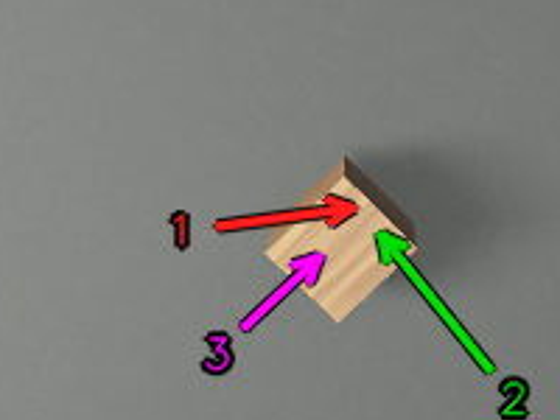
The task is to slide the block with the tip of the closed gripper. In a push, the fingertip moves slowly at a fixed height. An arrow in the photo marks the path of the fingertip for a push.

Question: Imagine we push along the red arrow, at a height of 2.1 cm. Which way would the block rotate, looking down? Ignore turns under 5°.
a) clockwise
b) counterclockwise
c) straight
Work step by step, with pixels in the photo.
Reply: The push goes from [219, 226] to [352, 208].
In the photo, it goes mostly right.
The center of mass is at [341, 236]. Projected to the push's height, it's at [341, 241].
The push's line passes above the center of mass.
Pushing right, above the center of mass, turns it clockwise.
Answer: a
